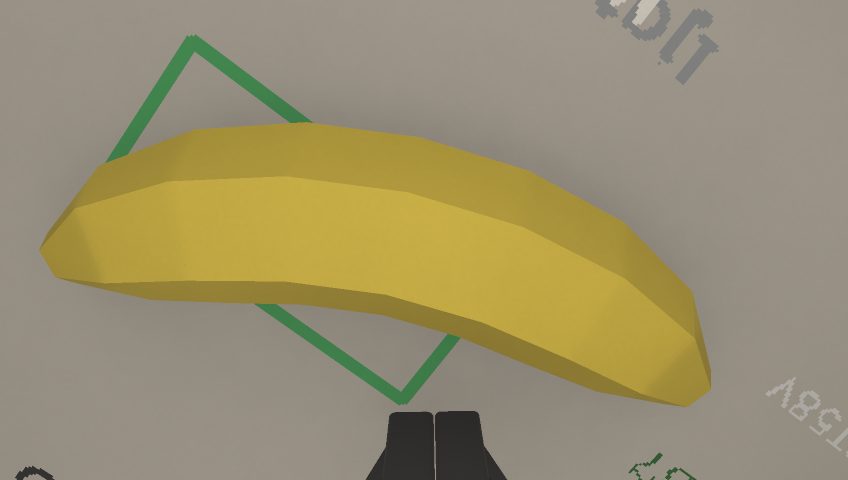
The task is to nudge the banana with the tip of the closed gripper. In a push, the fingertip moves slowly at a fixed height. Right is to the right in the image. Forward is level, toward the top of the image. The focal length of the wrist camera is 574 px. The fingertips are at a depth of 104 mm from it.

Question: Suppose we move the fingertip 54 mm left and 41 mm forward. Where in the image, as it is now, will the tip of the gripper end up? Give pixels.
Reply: (114, 221)

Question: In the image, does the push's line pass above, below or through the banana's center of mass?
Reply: Below it

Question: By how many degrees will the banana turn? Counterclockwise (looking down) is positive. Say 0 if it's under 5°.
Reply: -16
